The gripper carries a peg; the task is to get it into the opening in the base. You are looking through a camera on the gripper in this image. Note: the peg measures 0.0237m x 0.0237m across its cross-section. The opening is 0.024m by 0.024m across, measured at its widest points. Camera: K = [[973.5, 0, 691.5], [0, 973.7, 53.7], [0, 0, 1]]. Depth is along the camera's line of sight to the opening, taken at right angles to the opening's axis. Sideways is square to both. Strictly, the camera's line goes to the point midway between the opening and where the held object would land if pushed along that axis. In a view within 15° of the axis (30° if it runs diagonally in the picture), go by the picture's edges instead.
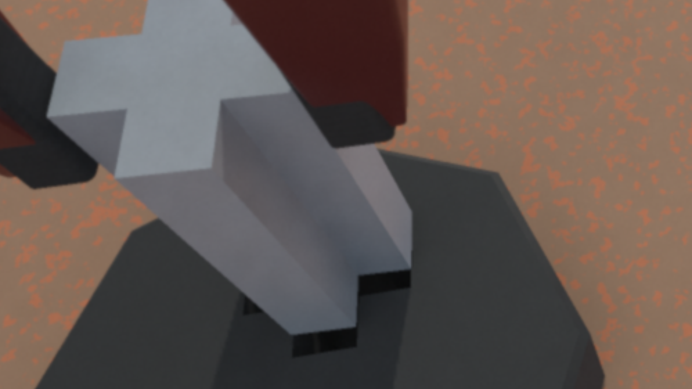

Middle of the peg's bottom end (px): [328, 249]
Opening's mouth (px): [329, 272]
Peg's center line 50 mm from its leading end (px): [186, 74]
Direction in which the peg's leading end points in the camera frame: [-0.03, 0.53, 0.85]
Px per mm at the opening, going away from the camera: 5.9
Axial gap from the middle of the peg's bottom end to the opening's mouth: 3 mm
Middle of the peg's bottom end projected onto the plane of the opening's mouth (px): [334, 257]
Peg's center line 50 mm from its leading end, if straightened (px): [164, 49]
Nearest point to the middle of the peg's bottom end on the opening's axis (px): [323, 265]
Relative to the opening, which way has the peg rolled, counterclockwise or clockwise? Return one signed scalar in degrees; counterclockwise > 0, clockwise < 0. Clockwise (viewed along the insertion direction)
-1.4
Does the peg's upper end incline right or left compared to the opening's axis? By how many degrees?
Right, 0.2 deg
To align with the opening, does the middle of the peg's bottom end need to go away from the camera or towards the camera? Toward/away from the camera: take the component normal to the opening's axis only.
Towards
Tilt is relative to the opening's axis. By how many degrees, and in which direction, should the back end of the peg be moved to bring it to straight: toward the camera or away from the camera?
5.1°, away from the camera
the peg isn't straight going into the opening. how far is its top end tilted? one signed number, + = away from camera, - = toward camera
-5.1°
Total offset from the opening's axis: 2 mm
